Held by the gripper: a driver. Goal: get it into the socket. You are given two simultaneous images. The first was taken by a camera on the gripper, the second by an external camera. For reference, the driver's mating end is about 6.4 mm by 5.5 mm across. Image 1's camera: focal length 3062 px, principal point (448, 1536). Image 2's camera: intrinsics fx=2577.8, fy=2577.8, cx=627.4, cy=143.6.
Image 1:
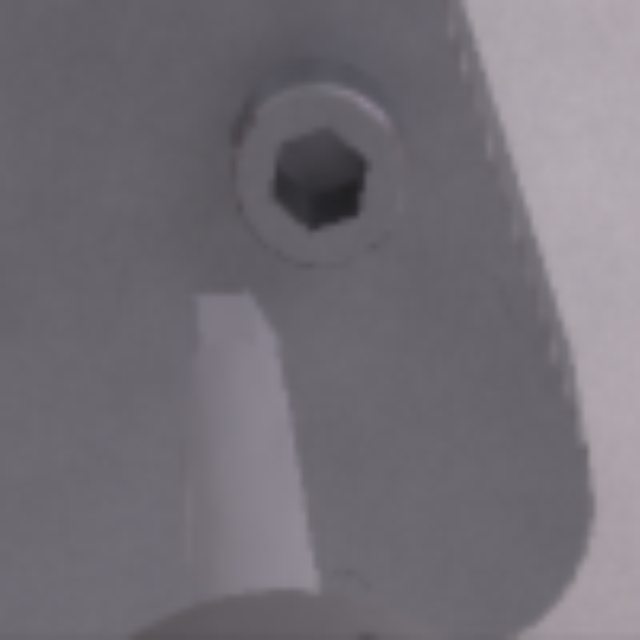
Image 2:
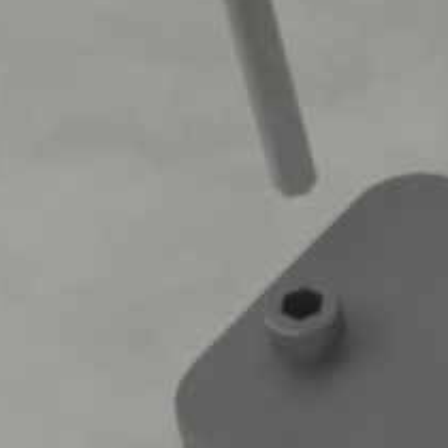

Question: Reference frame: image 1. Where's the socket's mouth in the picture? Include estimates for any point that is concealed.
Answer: (319, 179)
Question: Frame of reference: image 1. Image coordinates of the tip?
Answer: (224, 338)
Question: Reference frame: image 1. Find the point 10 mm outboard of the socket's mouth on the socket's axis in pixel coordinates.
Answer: (318, 228)
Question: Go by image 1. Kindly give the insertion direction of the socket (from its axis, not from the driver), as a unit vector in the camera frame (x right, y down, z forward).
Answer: [-0.03, -0.65, 0.76]
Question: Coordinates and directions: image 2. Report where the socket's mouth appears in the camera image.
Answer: (301, 304)
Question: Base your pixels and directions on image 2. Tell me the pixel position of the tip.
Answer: (296, 185)
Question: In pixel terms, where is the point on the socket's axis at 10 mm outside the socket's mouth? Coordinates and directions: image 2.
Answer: (292, 258)
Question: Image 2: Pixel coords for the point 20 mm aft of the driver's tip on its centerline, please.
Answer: (267, 77)
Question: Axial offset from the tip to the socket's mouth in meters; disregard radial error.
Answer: 0.029 m
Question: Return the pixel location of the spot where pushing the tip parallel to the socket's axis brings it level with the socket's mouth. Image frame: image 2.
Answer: (323, 324)
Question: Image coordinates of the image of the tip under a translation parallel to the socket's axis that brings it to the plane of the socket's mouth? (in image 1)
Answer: (236, 184)
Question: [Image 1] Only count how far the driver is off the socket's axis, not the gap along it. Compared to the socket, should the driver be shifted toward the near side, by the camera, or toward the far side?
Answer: Toward the near side, 1 mm.
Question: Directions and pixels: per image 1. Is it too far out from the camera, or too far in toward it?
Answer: Too far out from the camera, 1 mm.
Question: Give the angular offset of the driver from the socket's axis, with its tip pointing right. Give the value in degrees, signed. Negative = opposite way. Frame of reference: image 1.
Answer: -3.9
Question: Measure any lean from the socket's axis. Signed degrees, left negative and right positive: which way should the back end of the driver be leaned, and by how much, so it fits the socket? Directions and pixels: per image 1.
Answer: -3.9°
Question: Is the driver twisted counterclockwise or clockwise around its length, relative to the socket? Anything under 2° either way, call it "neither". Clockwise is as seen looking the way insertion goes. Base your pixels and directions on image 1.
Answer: Clockwise
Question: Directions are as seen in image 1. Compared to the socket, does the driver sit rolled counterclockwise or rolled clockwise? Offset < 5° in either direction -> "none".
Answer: Clockwise
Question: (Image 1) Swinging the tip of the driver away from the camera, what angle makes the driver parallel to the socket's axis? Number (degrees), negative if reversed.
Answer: -1.4
